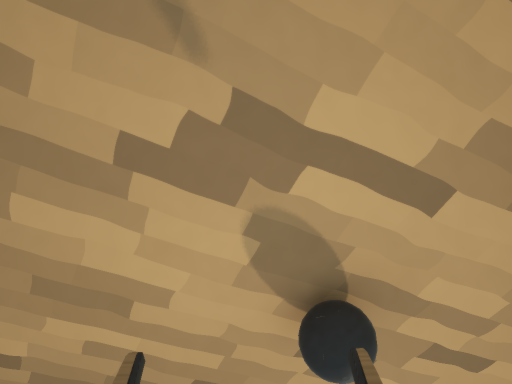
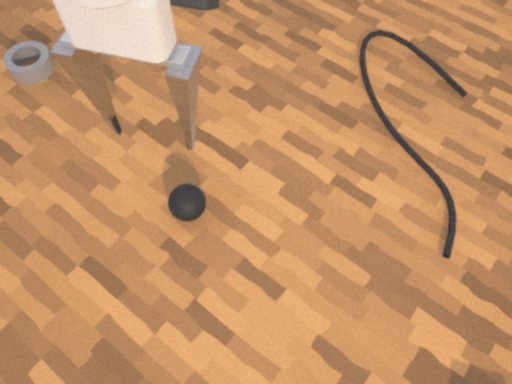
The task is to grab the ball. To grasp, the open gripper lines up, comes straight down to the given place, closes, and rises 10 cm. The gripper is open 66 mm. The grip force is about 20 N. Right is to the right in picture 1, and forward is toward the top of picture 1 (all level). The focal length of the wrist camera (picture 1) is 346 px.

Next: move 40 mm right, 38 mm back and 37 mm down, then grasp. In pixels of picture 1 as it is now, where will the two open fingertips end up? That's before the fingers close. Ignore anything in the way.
(262, 324) and (399, 322)

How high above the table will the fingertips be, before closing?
10 mm

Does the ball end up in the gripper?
Yes
